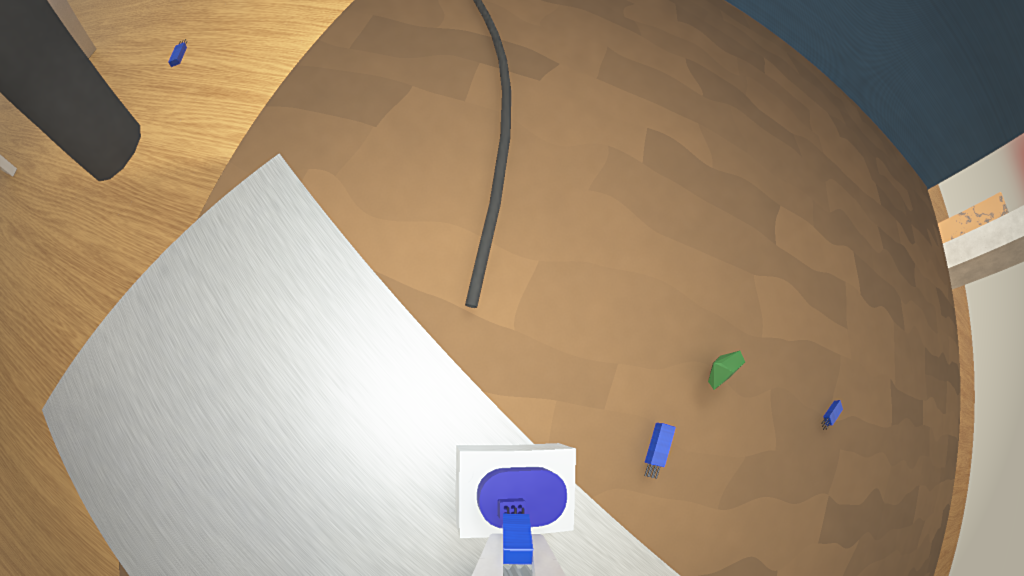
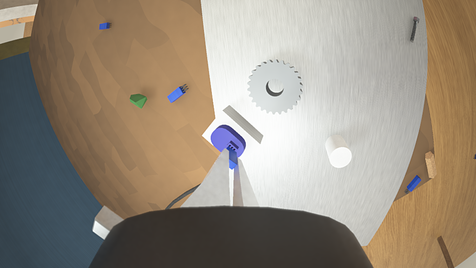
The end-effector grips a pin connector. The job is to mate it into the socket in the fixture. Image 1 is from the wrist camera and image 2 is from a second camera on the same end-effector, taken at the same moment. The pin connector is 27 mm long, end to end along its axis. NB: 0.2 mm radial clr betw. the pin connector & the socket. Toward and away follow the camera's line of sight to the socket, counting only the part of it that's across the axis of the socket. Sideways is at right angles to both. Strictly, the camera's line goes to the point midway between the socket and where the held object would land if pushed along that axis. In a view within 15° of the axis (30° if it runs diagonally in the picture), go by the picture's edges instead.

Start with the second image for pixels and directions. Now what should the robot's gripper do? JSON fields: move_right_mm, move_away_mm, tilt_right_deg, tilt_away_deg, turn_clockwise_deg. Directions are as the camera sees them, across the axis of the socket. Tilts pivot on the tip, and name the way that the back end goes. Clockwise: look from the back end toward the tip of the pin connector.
{"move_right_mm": 0.6, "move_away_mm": 0.1, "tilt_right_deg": -13, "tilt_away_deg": 13, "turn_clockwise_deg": 0}
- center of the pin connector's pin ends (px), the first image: [515, 511]
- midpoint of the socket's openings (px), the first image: [512, 510]
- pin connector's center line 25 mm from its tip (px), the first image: [517, 552]
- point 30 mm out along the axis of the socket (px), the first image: [536, 539]
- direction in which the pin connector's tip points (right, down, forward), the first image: [-0.01, 0.02, 1.00]
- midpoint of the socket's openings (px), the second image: [231, 148]
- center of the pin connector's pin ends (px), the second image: [230, 148]
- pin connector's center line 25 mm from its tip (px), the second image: [230, 162]
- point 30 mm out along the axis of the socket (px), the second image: [218, 167]
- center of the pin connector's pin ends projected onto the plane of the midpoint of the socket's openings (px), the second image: [230, 148]
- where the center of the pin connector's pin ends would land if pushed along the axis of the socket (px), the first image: [514, 510]

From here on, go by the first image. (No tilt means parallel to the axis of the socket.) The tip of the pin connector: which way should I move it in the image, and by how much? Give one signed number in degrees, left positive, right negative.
10.9°

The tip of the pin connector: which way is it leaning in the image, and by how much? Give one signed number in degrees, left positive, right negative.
-10.9°
